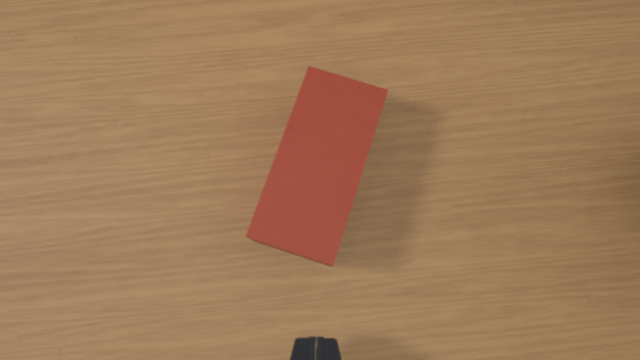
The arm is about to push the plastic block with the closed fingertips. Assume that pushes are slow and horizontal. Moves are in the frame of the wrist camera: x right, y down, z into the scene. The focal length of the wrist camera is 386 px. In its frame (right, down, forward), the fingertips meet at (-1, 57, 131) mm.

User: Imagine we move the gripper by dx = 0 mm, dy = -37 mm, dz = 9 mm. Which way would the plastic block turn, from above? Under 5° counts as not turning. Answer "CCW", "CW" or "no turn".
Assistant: no turn
